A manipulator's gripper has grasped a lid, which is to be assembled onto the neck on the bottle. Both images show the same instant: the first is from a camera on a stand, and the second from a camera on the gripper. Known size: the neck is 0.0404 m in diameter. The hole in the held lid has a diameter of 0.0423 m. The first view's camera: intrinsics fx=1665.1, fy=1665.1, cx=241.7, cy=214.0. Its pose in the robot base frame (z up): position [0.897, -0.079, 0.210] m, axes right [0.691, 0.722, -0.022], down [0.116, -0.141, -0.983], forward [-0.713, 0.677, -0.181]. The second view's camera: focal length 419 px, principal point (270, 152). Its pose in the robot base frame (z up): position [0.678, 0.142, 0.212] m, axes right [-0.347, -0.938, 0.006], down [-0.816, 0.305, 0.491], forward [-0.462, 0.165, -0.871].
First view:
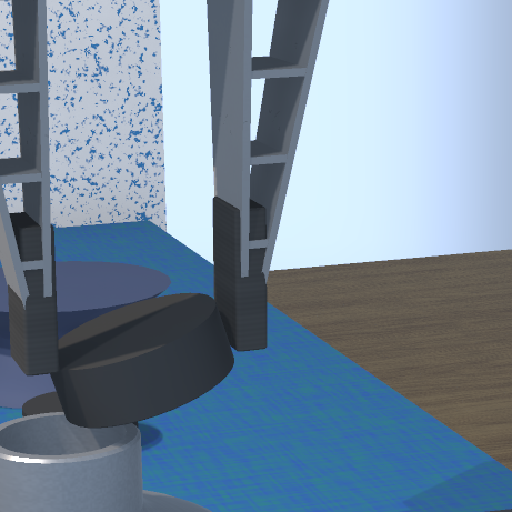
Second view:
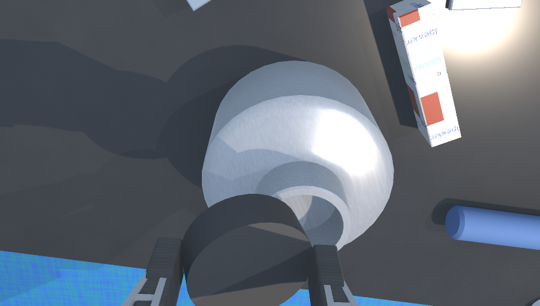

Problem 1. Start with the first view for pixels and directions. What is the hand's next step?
Tilt the lid's back end 16° to the right and 3° further from the camera, pivoting on its leading end. Move the lid 23 mm to the left and 6 mm nearer to the camera. Then guide it straight on.
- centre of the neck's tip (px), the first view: (61, 434)
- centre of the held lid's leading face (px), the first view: (150, 386)
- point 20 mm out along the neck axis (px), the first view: (57, 358)
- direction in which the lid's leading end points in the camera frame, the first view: [0.30, 0.92, 0.24]
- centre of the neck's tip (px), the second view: (302, 228)
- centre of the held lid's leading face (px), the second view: (241, 242)
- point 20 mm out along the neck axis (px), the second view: (306, 264)
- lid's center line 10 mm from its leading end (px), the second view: (248, 261)
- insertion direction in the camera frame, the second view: [-0.01, -0.49, 0.87]
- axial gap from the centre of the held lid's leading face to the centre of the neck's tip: 10 mm
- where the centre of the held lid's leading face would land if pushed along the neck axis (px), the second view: (243, 226)
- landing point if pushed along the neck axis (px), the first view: (151, 422)
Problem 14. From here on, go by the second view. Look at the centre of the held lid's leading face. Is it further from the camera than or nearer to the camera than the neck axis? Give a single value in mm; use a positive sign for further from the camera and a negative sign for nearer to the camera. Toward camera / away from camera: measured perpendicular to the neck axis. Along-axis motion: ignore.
-2
